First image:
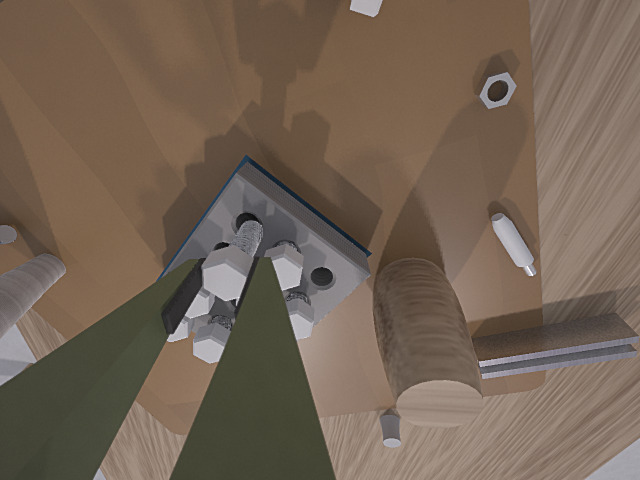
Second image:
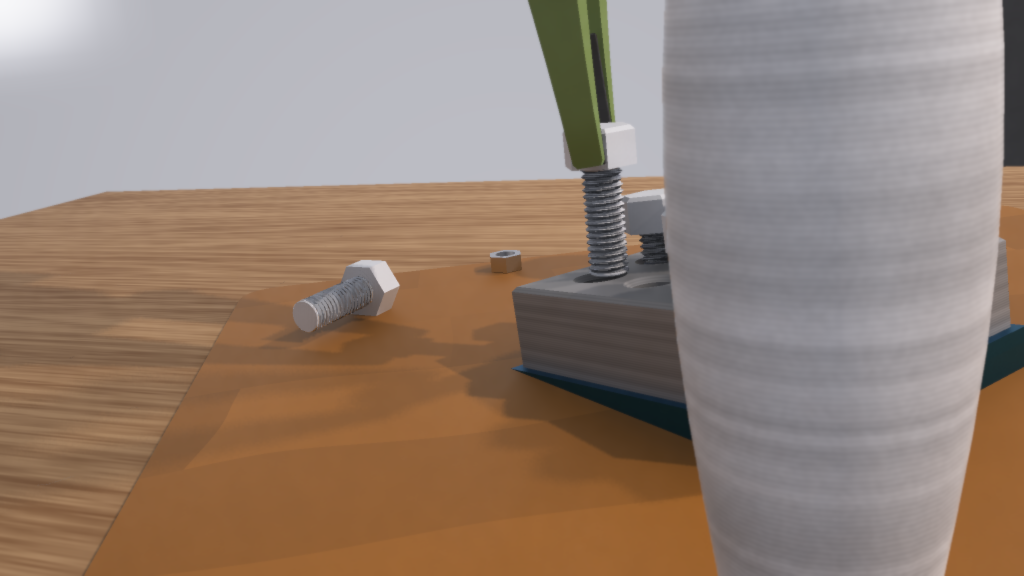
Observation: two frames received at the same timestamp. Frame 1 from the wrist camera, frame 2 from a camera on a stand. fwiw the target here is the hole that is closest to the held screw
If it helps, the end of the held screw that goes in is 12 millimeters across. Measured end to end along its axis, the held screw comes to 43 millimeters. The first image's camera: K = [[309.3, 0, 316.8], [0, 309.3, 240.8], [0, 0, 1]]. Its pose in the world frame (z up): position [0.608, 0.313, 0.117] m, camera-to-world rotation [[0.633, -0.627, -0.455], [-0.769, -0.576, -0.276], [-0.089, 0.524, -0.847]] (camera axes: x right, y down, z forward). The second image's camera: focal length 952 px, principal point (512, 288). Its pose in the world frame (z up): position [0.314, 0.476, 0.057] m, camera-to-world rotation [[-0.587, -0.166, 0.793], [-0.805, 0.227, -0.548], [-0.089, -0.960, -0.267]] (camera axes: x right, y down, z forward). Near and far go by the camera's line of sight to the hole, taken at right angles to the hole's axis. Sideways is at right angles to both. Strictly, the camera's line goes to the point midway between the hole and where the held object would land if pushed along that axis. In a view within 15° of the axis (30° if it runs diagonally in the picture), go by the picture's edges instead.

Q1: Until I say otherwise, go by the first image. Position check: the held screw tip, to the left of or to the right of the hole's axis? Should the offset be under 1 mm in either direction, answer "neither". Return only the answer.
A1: right

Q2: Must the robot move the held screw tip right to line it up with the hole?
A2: no

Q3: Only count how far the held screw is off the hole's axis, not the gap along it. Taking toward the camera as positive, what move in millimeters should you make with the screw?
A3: 0.7 mm

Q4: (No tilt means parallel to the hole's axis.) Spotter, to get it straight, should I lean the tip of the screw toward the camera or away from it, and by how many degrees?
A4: Away from the camera, 5°

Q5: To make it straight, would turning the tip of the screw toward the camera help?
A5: No

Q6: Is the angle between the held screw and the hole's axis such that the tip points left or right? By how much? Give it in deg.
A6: 1° right
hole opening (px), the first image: (246, 225)
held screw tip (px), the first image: (252, 230)
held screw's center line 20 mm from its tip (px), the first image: (241, 251)
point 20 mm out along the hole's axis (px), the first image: (236, 243)
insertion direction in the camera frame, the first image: [0.02, -0.45, 0.89]
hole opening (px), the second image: (600, 276)
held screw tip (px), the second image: (609, 272)
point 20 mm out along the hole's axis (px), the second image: (590, 209)
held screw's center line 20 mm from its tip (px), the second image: (603, 205)
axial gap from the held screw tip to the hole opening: 0.6 mm
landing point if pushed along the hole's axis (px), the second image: (609, 274)
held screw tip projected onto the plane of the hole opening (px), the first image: (252, 229)
